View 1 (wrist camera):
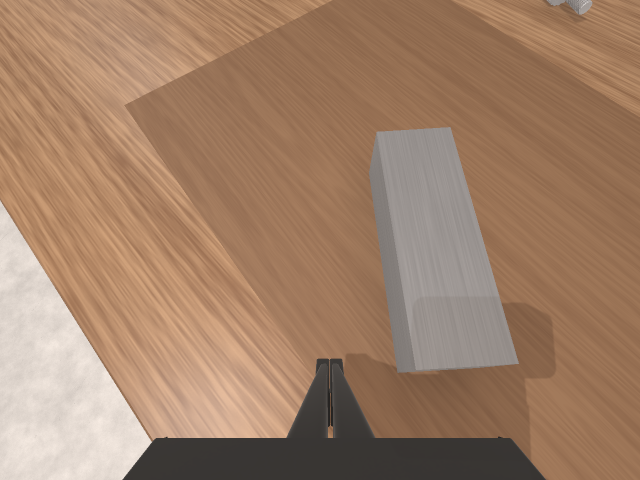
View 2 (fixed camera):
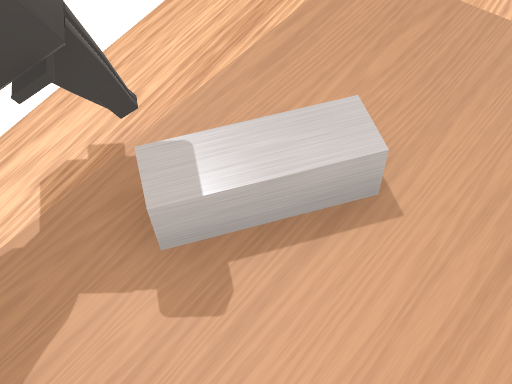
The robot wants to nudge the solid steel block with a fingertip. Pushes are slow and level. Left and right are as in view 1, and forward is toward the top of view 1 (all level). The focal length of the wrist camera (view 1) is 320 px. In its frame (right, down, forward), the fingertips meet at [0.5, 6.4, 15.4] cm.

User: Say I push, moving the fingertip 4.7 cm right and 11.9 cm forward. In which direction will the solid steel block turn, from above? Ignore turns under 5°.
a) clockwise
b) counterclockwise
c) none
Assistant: a
